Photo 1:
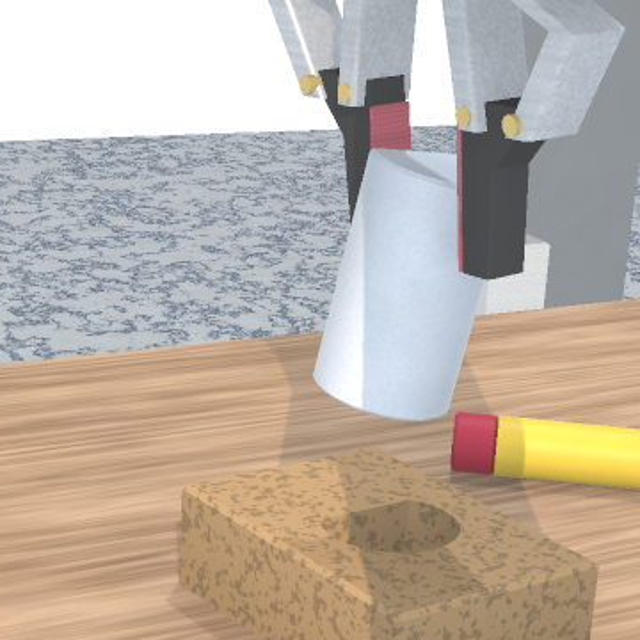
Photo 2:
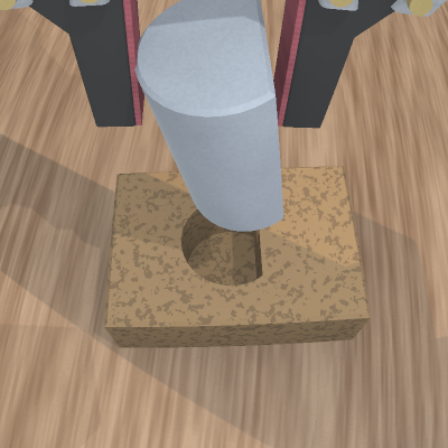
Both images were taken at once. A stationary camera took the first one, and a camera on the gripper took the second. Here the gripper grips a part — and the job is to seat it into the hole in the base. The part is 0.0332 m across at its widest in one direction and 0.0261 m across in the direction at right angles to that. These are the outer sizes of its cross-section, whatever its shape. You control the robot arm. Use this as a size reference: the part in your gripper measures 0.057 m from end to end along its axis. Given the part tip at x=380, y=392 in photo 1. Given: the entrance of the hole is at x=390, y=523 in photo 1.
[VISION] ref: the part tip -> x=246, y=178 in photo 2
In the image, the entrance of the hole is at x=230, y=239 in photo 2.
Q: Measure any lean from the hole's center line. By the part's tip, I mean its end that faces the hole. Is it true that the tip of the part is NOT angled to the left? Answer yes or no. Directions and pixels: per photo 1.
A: no

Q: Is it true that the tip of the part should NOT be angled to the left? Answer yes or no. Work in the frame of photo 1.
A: yes

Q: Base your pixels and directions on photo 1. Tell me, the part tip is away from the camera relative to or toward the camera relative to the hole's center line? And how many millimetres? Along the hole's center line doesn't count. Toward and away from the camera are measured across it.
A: Away, 2 mm

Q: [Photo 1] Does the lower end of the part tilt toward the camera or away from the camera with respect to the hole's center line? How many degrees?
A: Away, 1°

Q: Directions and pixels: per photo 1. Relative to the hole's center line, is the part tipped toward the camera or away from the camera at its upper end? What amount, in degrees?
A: Toward, 1°
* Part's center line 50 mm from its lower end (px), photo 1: x=434, y=193
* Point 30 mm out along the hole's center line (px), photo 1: x=399, y=407
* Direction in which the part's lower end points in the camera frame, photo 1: [-0.27, 0.89, 0.36]
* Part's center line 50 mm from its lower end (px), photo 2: x=222, y=66
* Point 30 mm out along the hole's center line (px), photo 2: x=231, y=191
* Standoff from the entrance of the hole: 33 mm
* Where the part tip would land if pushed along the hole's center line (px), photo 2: x=243, y=232
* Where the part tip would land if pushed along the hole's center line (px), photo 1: x=371, y=519

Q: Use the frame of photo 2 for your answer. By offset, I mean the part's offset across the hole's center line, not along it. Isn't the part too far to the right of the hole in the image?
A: Yes

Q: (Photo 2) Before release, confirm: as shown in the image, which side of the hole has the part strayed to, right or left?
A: Right

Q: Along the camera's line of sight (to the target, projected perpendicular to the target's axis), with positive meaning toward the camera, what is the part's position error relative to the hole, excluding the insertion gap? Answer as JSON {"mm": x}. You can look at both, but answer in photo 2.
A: {"mm": -3}

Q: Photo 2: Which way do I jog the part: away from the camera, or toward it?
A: toward
